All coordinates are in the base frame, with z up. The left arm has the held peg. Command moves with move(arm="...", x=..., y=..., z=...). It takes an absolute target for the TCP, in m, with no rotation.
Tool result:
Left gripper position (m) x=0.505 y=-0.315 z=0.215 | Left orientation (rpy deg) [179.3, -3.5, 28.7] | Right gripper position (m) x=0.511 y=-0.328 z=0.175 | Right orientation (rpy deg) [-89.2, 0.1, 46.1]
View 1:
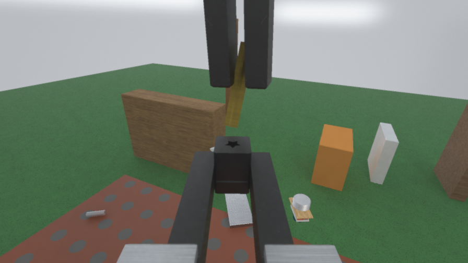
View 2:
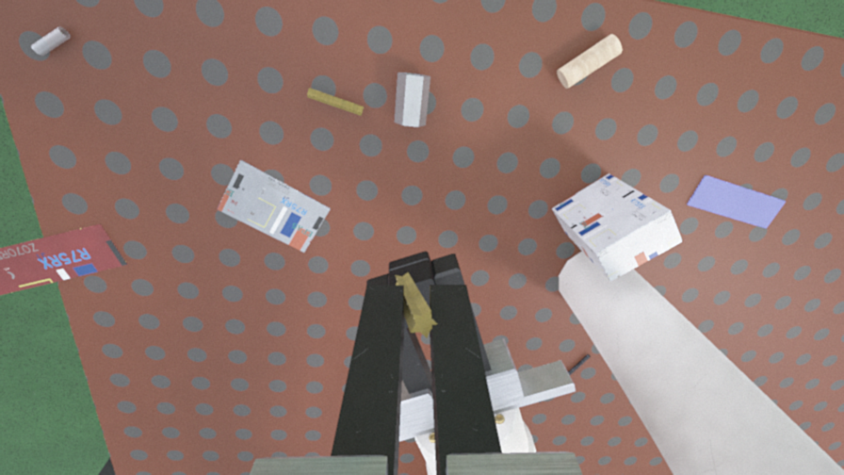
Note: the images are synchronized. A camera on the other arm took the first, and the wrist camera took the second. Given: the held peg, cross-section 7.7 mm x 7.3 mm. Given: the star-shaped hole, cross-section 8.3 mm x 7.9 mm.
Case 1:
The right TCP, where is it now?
x=0.511 y=-0.328 z=0.175
